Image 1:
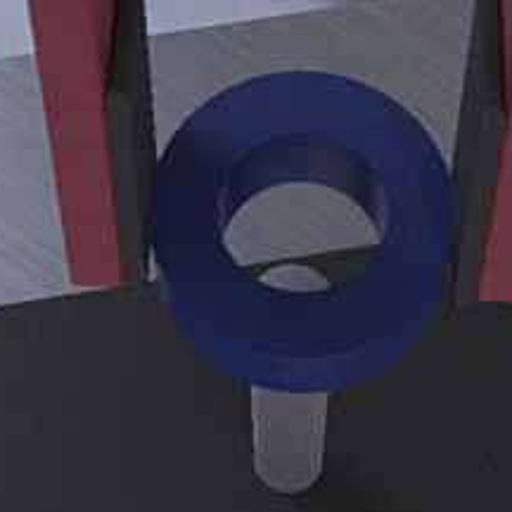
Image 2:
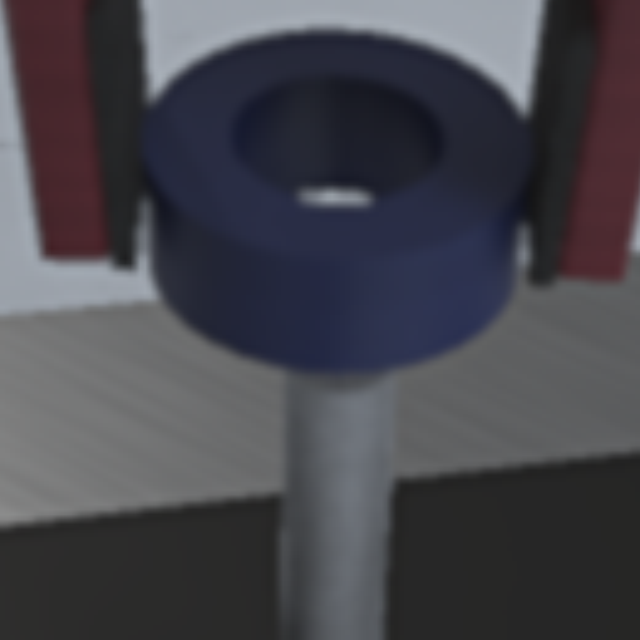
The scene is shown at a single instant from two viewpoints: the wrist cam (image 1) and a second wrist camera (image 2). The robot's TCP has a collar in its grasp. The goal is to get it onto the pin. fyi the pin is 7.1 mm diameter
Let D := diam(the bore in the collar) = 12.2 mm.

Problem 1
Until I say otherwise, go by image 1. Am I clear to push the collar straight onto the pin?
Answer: Yes. It's lined up and straight, so guide it straight on.
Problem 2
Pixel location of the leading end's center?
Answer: [301, 256]
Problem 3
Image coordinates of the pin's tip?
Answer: [291, 305]
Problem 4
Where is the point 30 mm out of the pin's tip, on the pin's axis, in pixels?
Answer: [295, 139]
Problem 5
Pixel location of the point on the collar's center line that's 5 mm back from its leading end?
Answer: [302, 230]
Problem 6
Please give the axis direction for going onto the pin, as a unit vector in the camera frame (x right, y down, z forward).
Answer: [-0.04, 0.23, 0.97]
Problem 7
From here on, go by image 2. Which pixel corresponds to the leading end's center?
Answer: [334, 255]
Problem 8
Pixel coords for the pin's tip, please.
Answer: [341, 354]
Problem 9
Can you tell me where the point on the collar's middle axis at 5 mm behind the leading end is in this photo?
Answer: [336, 186]
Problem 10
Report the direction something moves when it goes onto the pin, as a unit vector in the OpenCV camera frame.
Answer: [-0.04, 0.69, 0.73]
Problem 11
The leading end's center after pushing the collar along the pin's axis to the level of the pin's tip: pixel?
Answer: [330, 363]
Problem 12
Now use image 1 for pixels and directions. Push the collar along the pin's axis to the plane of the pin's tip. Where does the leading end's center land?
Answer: [300, 296]
